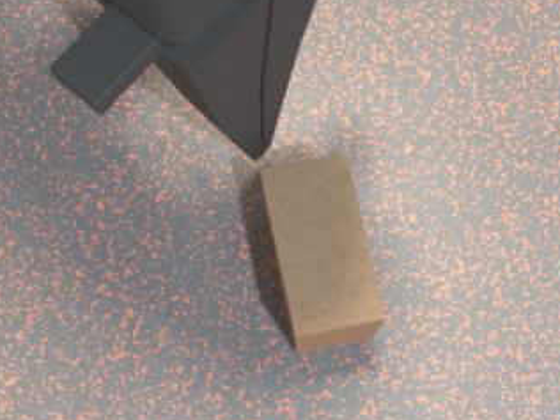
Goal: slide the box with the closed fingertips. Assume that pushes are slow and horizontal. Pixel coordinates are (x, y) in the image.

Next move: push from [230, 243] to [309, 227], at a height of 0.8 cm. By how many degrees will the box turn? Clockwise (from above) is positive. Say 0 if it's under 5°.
39
